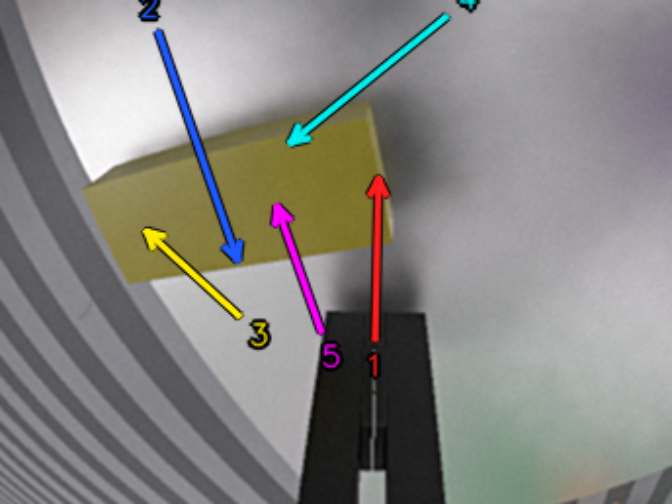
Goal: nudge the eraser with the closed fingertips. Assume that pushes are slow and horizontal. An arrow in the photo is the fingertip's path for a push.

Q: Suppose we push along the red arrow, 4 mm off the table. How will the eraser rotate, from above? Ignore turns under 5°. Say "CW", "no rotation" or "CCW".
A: CCW

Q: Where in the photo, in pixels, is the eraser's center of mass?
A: (232, 198)

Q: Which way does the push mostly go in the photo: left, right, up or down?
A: up

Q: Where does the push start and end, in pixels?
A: From (375, 339) to (378, 179)
